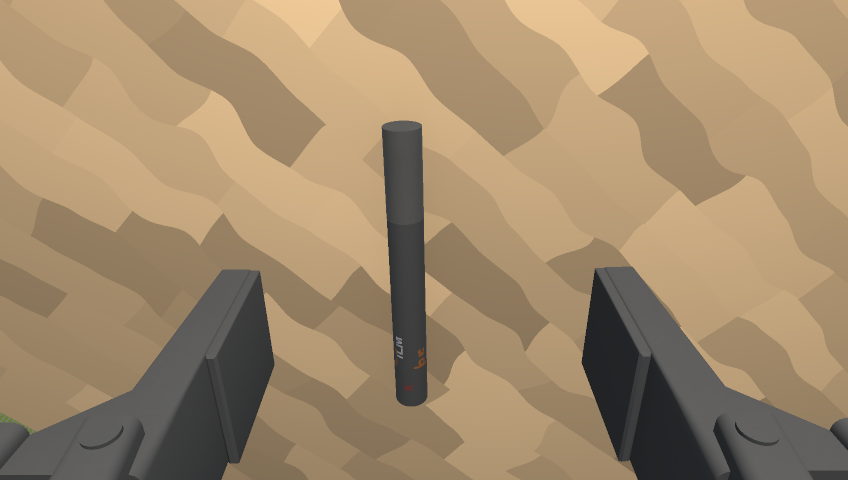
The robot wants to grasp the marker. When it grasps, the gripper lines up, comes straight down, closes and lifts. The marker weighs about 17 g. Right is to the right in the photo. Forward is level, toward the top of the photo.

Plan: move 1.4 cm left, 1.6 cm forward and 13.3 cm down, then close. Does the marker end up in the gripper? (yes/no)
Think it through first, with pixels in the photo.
Open fingertips: (310, 86) and (469, 85)
Their height above the table: 1.0 cm
Way in: clear.
Between the pads: nothing. They close 0.5 cm to the side of it.
Answer: no

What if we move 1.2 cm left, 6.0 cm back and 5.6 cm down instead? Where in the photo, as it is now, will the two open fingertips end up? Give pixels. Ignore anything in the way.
(295, 374) and (483, 373)

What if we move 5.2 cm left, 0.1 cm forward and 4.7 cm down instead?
(112, 211) and (343, 210)

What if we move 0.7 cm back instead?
(272, 347) and (582, 345)

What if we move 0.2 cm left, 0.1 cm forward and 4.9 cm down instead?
(304, 211) and (533, 209)

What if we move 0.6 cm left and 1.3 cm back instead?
(248, 373) and (551, 371)

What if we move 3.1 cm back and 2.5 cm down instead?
(306, 362) and (547, 360)

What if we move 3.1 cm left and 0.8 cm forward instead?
(96, 281) and (425, 278)

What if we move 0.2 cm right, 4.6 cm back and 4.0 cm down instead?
(326, 371) and (538, 369)
